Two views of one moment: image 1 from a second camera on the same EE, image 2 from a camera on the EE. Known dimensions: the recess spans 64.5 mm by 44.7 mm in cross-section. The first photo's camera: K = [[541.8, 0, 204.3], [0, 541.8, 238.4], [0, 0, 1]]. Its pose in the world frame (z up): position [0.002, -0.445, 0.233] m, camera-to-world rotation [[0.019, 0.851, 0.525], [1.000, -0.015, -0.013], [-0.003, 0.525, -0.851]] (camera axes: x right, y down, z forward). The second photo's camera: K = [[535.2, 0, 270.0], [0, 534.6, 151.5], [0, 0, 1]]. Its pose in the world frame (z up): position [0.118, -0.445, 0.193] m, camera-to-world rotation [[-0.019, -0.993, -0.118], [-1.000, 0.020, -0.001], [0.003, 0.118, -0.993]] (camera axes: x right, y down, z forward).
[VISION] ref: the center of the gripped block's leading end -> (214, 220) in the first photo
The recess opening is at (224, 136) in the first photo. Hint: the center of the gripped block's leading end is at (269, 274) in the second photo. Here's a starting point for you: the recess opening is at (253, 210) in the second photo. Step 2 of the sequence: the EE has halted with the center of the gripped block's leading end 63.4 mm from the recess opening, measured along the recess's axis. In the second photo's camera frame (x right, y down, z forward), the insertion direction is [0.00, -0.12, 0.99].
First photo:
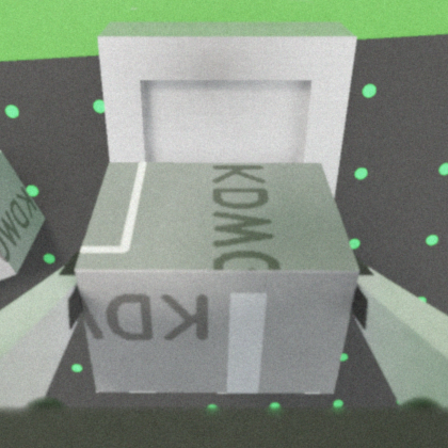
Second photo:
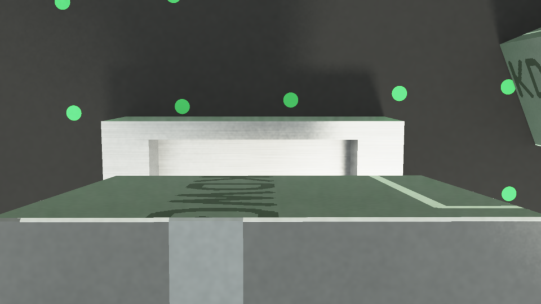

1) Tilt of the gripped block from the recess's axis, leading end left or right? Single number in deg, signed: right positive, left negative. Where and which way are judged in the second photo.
0
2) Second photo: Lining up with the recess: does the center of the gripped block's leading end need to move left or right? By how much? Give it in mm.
5 mm left
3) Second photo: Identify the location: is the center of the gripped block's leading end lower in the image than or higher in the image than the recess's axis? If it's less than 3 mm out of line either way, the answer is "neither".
neither
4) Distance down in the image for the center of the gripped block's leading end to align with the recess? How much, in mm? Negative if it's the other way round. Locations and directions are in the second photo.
2
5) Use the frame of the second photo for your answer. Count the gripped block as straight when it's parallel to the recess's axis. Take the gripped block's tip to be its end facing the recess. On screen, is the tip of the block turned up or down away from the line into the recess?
down
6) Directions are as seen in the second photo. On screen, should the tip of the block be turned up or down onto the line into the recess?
up
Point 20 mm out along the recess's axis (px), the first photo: (226, 156)
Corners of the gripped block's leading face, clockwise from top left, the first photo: (109, 161), (321, 162), (305, 271), (122, 270)
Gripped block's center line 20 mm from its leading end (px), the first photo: (214, 261)
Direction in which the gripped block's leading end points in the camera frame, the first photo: [0.01, -0.58, 0.81]
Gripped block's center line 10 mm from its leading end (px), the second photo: (269, 290)
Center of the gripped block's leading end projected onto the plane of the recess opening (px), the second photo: (268, 204)
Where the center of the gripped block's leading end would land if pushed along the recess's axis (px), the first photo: (212, 141)
